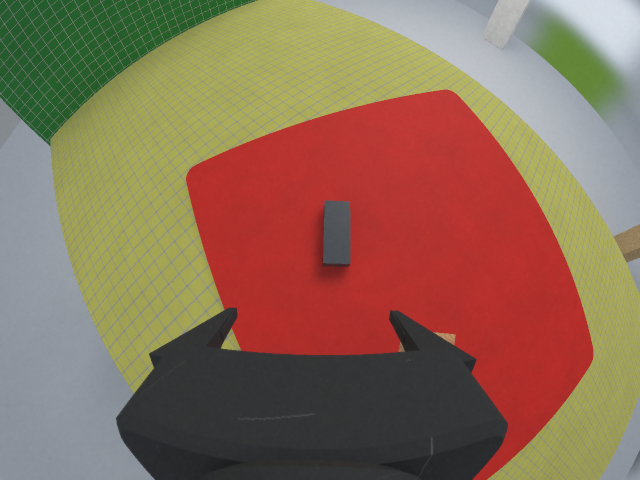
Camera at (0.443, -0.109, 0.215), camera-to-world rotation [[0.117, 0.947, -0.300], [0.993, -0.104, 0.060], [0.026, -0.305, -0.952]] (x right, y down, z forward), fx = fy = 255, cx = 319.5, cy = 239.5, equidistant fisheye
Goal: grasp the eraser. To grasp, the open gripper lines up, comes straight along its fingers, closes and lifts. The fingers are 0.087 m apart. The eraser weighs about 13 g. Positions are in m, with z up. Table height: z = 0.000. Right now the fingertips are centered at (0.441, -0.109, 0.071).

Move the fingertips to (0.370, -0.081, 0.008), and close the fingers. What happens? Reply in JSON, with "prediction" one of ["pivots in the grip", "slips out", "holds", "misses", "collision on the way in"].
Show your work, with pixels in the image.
Open fingertips: (285, 229) and (384, 231)
Their height above the table: 0.008 m
Way in: clear.
The fingers overlap it by 0.007 m from their tips.
Width at the pads: 0.022 m
Once gripped, the pads press on it head-on.
Weight: about 13 g
Center of mass: (336, 233)
The pads can hold that.
Answer: {"prediction": "holds"}

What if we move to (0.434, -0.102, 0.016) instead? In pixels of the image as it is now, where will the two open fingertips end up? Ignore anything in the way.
(265, 305) and (375, 306)

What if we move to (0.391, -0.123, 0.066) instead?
(215, 235) and (351, 238)

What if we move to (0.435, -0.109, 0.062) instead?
(241, 303) and (383, 306)

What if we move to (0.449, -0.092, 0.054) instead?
(272, 323) and (408, 322)
